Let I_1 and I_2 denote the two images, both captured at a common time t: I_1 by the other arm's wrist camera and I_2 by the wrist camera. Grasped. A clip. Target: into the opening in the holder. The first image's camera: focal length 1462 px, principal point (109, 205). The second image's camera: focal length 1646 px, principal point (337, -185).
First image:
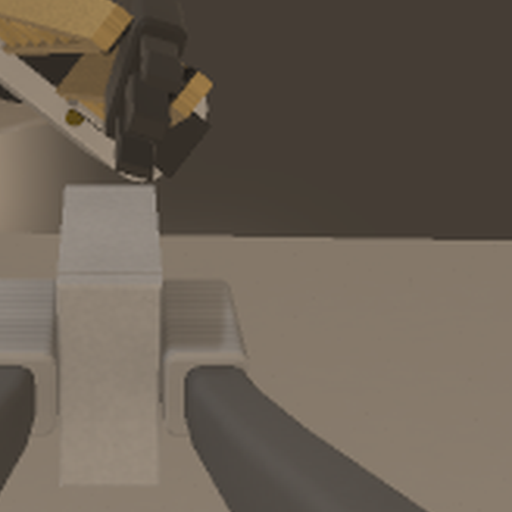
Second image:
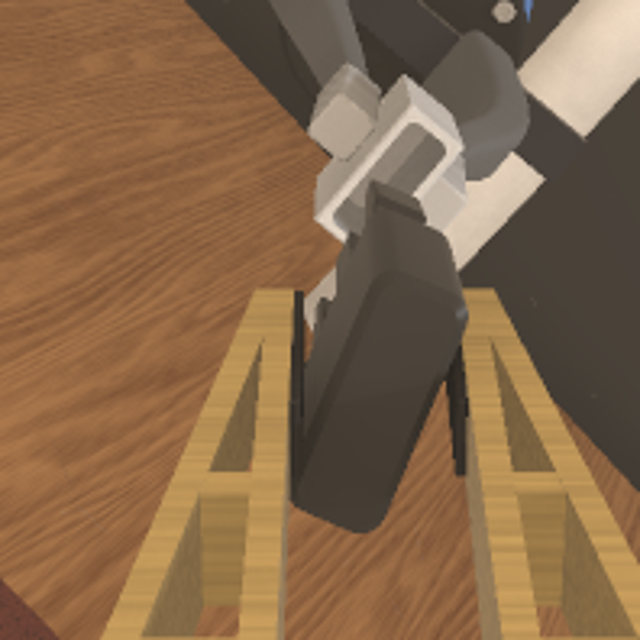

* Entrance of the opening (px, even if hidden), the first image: (109, 274)
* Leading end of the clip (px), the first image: (149, 128)
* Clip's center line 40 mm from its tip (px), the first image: (143, 62)
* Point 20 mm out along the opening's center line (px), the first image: (109, 215)
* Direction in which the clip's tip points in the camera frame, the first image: [0.00, 0.35, -0.94]
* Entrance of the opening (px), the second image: (389, 184)
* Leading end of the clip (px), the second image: (367, 254)
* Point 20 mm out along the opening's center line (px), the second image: (393, 216)
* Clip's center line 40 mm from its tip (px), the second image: (375, 370)
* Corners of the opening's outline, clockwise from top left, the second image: (412, 118), (450, 149), (366, 250), (328, 218)
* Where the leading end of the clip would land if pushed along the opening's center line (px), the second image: (360, 154)
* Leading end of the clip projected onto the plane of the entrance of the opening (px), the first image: (161, 269)

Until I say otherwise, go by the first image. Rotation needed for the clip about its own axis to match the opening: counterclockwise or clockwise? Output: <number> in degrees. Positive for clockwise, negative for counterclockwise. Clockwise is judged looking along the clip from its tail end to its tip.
17

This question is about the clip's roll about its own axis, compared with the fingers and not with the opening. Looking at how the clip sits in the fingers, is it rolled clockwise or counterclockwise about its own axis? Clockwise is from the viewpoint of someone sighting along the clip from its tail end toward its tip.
Clockwise

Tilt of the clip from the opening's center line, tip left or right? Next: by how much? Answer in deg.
0°

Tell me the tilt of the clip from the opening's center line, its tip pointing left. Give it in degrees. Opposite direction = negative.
0
